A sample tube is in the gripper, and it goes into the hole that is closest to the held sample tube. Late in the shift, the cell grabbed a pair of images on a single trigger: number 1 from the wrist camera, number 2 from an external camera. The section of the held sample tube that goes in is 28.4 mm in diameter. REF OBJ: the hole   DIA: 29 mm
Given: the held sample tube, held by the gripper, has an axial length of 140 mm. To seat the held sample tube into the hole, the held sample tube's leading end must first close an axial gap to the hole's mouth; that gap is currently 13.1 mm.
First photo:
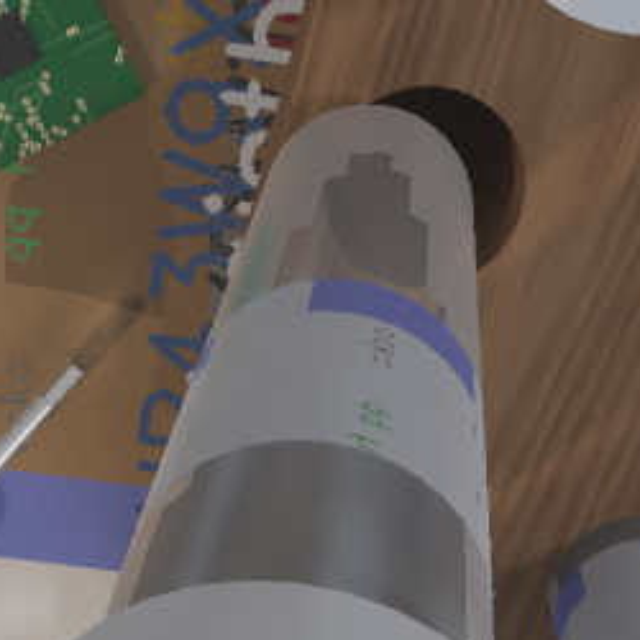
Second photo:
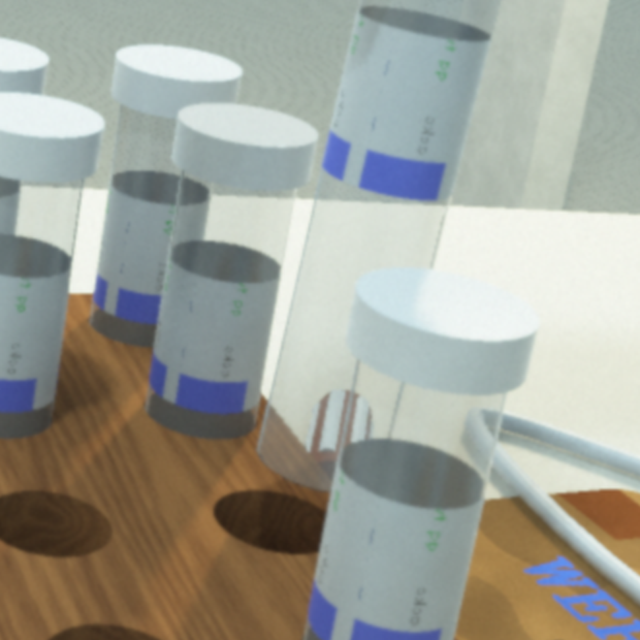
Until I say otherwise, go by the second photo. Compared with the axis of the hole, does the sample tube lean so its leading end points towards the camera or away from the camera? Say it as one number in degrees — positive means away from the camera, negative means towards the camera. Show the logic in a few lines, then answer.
If it were straight, the sample tube would be seen about 64° from end-on
It's seen about 67° from end-on
Its rear end leans 67 - 64 = 3° away from the camera, so its leading end points towards the camera
Answer: -3
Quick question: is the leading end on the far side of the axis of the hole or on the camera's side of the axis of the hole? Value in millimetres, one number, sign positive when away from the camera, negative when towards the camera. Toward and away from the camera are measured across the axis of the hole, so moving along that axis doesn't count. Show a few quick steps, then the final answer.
The second photo: leading end at (317, 467), hole at (276, 521)
The first photo: leading end at (367, 209), hole at (424, 190)
Let g be the gap along the axis, d the offset away from the second photo's camera, and s the offset to the right in the second photo
s ≈ 6.9 mm
In the second photo it looks 13.8 mm out along the axis: 0.89 g + 0.46 d = 13.8
In the first photo it looks -8.0 mm across the axis (right is positive): -0.81 d - 0.59 s = -8.0
Solving: g = 13.0 mm, d = 4.9 mm
Answer: 4.9
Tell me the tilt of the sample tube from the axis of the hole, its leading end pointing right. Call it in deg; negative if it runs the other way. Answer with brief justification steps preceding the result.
Leading end at (317, 467)
50 mm back along its center line: (366, 262)
If it were straight, that would be at (356, 263)
The difference has a component of 10.3 px right
At about 4.65 px/mm, that's 10.3 / 4.65 = 2.2 mm
Its rear end leans asin(2.2 / 50) = 3° that way, so its leading end points left
Answer: -3
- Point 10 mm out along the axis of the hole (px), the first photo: (427, 210)
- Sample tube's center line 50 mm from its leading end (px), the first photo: (346, 345)
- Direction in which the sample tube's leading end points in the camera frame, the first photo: [0.09, -0.52, 0.85]
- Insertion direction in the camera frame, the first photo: [0.03, -0.52, 0.85]
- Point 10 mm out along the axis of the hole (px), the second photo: (283, 482)
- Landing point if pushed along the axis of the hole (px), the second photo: (308, 518)
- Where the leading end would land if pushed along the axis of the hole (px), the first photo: (366, 183)
